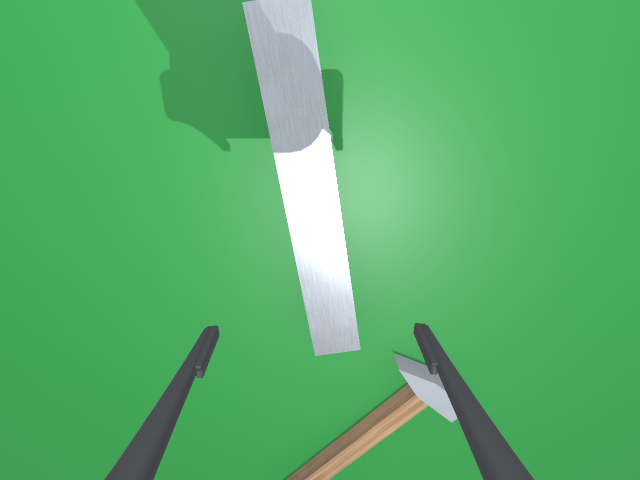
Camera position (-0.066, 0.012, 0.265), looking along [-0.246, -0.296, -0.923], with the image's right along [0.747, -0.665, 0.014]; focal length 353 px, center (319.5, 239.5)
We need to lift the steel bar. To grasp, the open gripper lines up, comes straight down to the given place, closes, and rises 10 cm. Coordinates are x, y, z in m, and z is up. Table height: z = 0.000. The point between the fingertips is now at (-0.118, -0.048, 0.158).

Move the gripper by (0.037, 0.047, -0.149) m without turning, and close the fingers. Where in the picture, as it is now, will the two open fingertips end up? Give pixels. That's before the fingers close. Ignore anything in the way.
(259, 124) and (362, 123)

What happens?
It swings in the fingers, since they grip too far from its center of mass.

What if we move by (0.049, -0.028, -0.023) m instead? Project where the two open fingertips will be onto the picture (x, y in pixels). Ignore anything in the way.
(364, 270) and (535, 268)

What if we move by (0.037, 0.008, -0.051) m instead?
(288, 208) and (440, 206)

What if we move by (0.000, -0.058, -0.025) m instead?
(322, 371) and (470, 369)

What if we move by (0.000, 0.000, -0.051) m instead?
(245, 265) and (387, 264)
